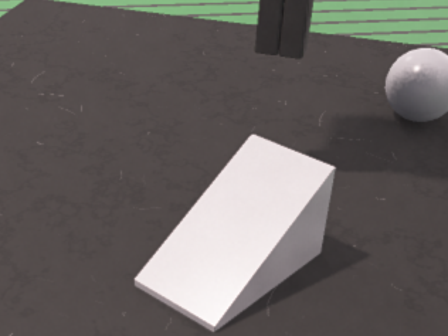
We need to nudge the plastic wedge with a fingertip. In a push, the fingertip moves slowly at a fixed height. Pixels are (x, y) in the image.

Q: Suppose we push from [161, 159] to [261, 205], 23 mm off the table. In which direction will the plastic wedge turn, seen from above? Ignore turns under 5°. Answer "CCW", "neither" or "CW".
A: CW
